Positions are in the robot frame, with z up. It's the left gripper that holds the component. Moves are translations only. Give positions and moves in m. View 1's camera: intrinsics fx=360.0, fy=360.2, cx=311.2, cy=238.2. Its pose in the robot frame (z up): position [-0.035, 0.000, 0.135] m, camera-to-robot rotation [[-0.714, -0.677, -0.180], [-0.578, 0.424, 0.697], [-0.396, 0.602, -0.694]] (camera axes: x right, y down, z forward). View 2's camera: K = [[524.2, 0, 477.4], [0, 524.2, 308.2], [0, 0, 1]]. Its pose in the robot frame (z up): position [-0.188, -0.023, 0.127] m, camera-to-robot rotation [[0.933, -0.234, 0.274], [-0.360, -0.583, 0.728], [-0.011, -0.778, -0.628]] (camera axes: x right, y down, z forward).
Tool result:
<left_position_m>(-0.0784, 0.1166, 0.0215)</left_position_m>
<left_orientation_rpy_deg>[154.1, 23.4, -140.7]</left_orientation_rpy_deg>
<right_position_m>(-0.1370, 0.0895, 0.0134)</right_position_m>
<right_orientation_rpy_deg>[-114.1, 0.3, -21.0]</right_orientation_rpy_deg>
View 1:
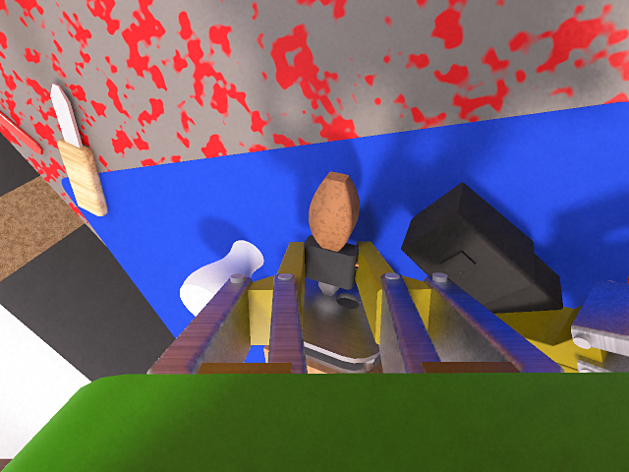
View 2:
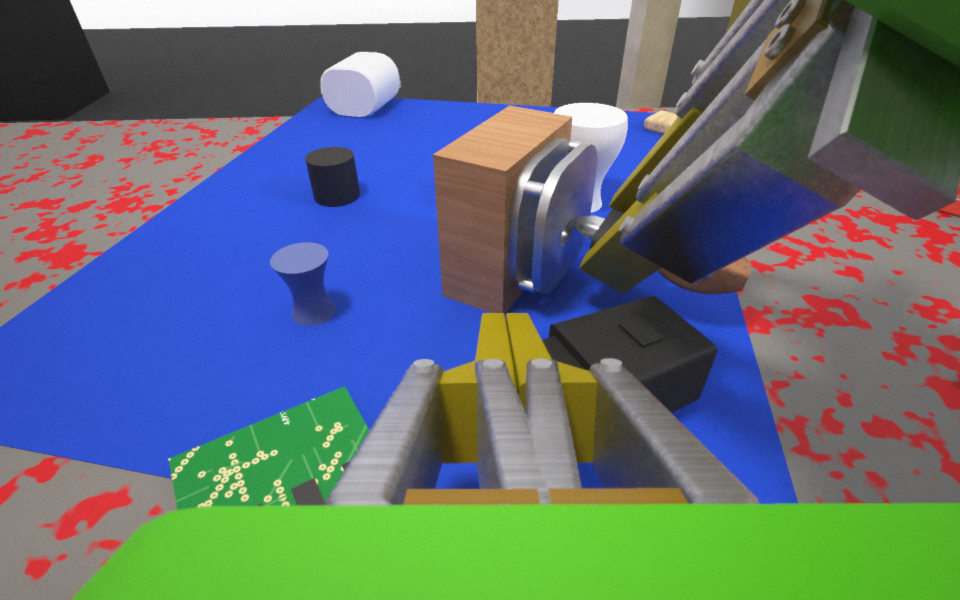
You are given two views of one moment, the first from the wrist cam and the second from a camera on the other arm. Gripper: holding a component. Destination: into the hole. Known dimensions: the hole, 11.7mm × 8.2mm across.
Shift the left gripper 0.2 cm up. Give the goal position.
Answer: (-0.0784, 0.1166, 0.0235)
